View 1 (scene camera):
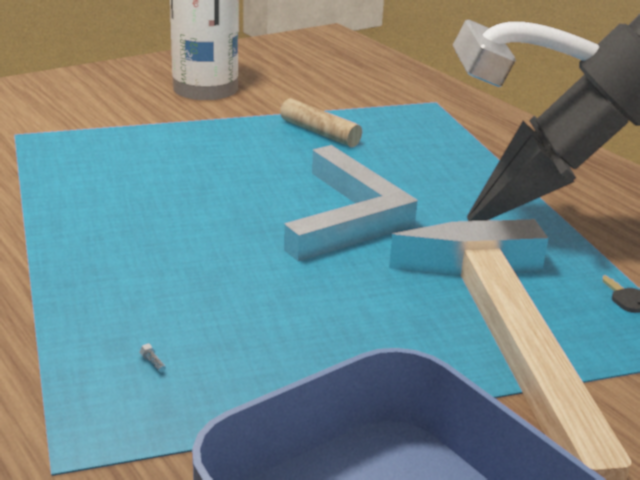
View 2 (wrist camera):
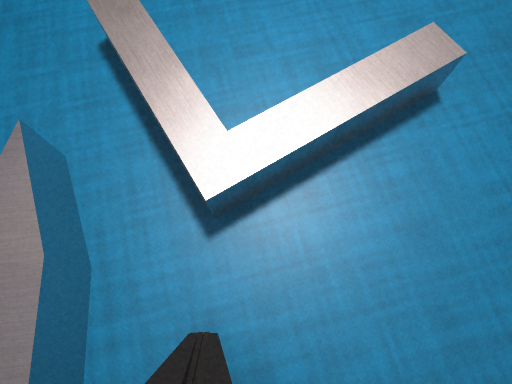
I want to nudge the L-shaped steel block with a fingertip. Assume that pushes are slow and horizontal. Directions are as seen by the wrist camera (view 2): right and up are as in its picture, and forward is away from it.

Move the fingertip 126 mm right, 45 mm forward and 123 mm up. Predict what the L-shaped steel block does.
It slides along with almost no turn.

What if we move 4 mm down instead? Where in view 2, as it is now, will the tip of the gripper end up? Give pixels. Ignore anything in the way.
(204, 352)
